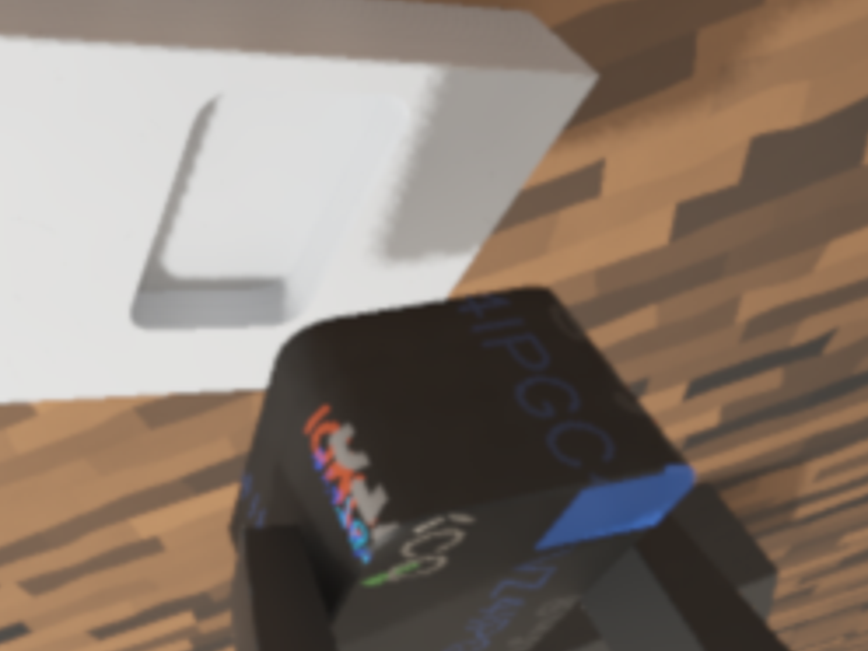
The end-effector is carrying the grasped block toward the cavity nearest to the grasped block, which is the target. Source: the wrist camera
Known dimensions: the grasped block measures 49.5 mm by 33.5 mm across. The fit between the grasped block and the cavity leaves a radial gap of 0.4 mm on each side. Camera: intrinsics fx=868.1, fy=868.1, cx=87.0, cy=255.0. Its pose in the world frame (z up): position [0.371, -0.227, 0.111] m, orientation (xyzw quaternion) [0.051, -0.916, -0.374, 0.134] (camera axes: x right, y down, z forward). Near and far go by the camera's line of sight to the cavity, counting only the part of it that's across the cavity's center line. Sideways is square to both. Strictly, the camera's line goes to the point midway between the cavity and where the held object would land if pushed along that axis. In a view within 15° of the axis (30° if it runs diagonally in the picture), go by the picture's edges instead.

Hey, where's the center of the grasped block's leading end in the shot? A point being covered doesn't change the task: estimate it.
[372, 427]
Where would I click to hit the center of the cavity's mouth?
[259, 224]
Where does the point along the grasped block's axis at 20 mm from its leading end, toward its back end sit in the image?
[450, 578]
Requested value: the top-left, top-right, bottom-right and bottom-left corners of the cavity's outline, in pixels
[204, 85], [423, 97], [298, 326], [121, 332]
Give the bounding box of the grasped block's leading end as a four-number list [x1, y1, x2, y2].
[225, 278, 565, 541]
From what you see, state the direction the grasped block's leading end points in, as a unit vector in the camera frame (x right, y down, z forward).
[-0.21, -0.70, 0.68]
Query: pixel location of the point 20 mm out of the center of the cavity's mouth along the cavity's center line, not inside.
[307, 320]
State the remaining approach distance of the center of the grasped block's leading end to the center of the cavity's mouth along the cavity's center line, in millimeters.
39.1 mm
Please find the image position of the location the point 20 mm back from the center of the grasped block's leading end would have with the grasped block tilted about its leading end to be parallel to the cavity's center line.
[450, 578]
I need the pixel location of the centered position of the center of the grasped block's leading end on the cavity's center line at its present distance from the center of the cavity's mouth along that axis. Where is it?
[364, 432]
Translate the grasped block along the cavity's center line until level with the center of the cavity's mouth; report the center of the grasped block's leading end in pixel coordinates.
[265, 220]
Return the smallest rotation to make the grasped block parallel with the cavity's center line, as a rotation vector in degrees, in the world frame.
[0, 0, 0]
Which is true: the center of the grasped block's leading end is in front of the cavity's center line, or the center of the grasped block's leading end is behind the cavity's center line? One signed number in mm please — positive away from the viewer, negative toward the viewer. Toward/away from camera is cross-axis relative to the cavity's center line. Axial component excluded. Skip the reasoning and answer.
-0.3
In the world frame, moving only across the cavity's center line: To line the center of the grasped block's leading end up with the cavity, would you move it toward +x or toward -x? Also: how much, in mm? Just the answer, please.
+x, 0.8 mm
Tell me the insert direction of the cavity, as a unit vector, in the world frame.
[0.00, 0.00, -1.00]
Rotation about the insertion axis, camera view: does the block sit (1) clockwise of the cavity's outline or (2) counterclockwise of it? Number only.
2
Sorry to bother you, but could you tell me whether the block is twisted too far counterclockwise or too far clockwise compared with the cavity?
Counterclockwise
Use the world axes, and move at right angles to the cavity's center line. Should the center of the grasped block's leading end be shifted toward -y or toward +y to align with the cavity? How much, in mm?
+y, 1.0 mm
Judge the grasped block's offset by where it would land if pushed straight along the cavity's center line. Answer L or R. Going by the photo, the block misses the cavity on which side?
R
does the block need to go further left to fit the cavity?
yes
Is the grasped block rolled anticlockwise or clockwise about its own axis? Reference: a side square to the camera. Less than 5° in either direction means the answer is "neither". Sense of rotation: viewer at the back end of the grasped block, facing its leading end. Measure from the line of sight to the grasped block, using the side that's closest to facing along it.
clockwise
